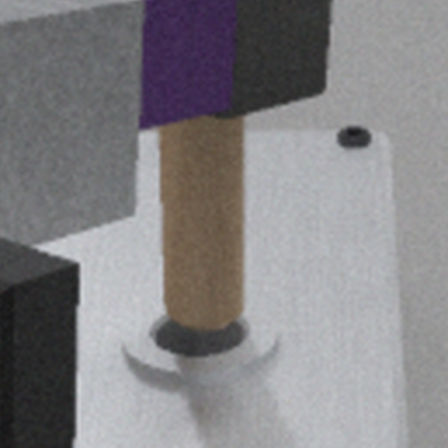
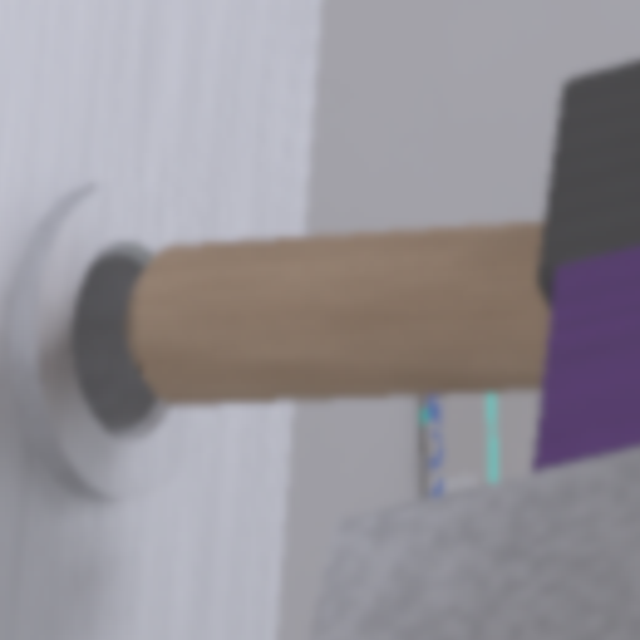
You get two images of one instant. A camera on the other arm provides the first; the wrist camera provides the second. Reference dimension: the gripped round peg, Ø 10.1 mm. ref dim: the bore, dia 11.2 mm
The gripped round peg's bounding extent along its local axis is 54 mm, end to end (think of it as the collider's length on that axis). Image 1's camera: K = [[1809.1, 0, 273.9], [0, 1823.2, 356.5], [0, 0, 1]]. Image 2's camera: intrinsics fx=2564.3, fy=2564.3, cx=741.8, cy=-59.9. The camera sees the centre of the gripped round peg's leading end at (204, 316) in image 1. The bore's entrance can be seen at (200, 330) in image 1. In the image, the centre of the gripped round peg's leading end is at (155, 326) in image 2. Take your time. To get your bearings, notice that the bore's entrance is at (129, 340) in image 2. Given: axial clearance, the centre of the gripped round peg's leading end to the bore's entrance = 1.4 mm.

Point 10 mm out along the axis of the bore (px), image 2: (269, 328)
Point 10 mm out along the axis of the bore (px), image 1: (196, 259)

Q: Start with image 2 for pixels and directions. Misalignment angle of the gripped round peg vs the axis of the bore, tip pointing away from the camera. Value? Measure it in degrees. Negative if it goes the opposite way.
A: -1
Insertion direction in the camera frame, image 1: [0.02, 0.85, 0.53]
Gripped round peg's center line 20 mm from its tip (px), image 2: (444, 310)
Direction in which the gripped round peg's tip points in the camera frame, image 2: [-0.95, 0.09, 0.31]
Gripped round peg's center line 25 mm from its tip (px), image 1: (201, 133)
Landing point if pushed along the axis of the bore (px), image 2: (136, 327)

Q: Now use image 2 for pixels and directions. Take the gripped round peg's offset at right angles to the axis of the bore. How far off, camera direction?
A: 0.8 mm too far from the camera.

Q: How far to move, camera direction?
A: 0.8 mm toward the camera.
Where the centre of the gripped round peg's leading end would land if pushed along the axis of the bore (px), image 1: (205, 326)
